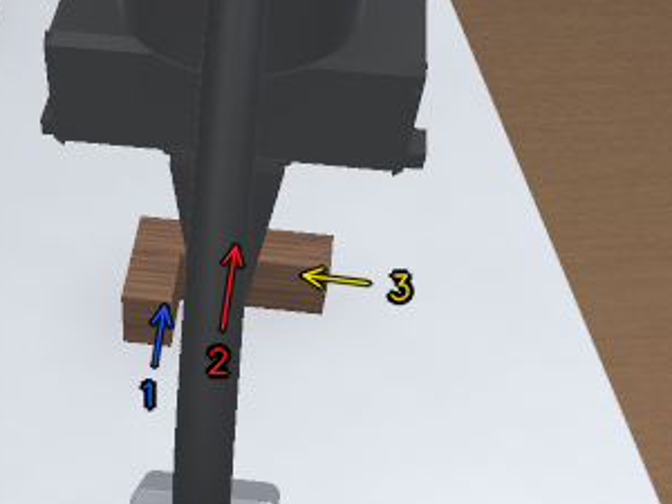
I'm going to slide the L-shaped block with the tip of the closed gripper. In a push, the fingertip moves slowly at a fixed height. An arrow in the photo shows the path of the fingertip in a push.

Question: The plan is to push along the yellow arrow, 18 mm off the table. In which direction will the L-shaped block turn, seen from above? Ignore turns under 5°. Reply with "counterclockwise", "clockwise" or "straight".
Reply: straight
